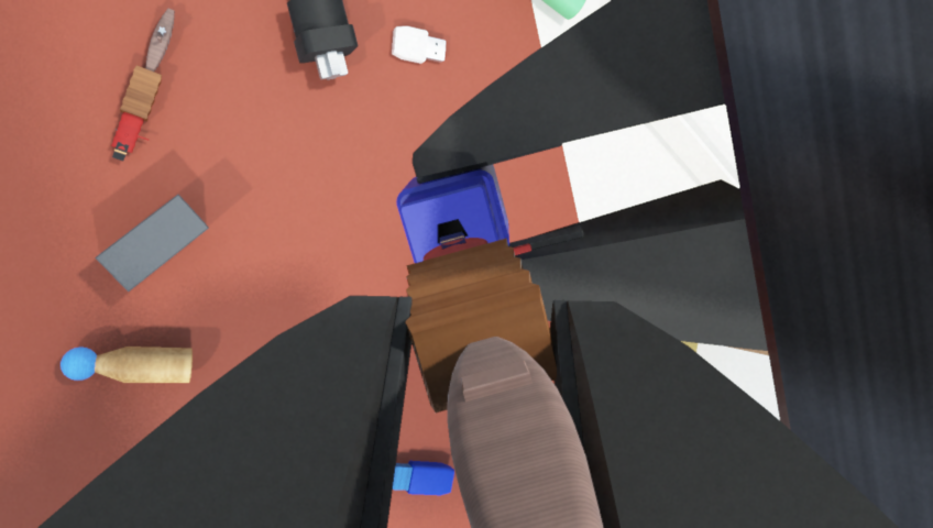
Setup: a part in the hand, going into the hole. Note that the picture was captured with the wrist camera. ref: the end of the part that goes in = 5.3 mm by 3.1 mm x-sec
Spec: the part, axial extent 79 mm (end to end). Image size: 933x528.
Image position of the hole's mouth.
[450, 230]
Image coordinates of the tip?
[453, 243]
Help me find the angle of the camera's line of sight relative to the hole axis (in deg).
14°
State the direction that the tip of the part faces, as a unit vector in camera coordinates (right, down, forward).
[-0.08, -0.23, 0.97]
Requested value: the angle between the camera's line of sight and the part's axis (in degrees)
13°
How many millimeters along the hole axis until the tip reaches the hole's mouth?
Can't tell exactly from nearly end-on: about 6 to 18 mm. A side view would settle it.
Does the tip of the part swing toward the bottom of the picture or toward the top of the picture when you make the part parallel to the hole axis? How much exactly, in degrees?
up, 2°
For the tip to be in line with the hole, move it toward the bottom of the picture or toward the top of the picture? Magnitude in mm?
0 mm
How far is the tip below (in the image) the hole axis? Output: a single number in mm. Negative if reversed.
0
